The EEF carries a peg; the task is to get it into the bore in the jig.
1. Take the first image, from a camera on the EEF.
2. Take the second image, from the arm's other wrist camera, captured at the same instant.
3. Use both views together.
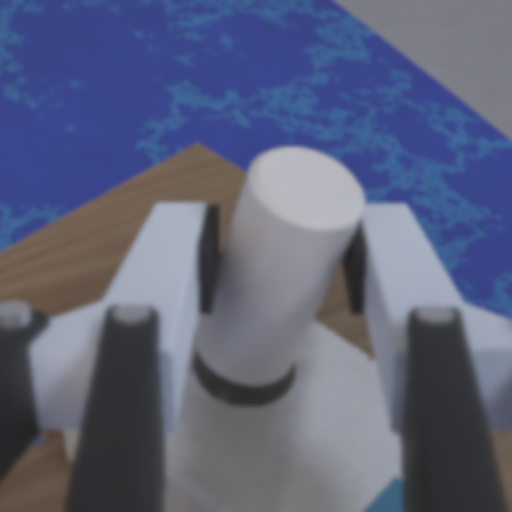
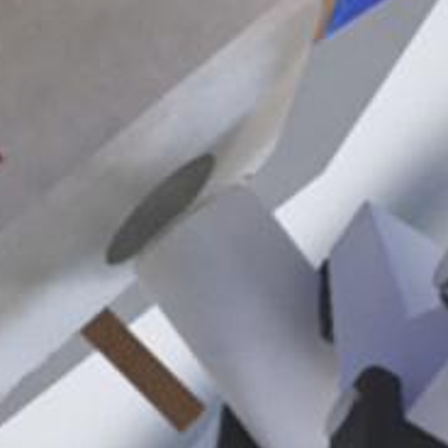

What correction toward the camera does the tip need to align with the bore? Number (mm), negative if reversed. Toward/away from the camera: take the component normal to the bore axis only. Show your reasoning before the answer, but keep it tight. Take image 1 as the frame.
Image 1: tip at (243, 347), bore at (244, 367)
Image 2: tip at (189, 224), bore at (161, 210)
Let g be the gap along the axis, d the offset away from image 1's camera, and s the offset to the right in image 1
s ≈ -0.7 mm
In image 1 it looks 3.6 mm out along the axis: 0.66 g + 0.75 d = 3.6
In image 2 it looks 3.8 mm out along the axis: 0.97 g + 0.24 d + 0.07 s = 3.8
Solving: g = 3.6 mm, d = 1.7 mm
Final answer: 1.7

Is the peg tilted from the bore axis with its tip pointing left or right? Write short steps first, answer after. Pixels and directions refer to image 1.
Tip at (243, 347)
30 mm back along its center line: (288, 234)
If it were straight, that would be at (261, 226)
The difference has a component of 28.1 px right
At about 6.07 px/mm, that's 28.1 / 6.07 = 4.6 mm
Its tail end leans asin(4.6 / 30) = 9° that way, so its tip points left
Final answer: Left

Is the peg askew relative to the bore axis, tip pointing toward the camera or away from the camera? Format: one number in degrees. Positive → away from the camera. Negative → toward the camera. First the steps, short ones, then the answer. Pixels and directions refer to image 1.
Tip at (243, 347)
30 mm back along its center line: (288, 234)
If it were straight, that would be at (261, 226)
The difference has a component of 2.6 px toward the camera
At about 3.89 px/mm, that's 2.6 / 3.89 = 0.7 mm
Its tail end leans asin(0.7 / 30) = 1° that way, so its tip points away from the camera
Final answer: 1
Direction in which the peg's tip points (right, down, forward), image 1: [-0.28, 0.75, 0.60]
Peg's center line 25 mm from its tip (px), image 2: (305, 380)
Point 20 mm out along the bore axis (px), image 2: (272, 318)
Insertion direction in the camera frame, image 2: [-0.71, -0.69, 0.13]
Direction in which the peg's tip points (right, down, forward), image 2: [-0.60, -0.79, 0.11]
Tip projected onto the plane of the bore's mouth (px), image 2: (169, 205)
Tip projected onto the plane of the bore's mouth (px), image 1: (241, 360)
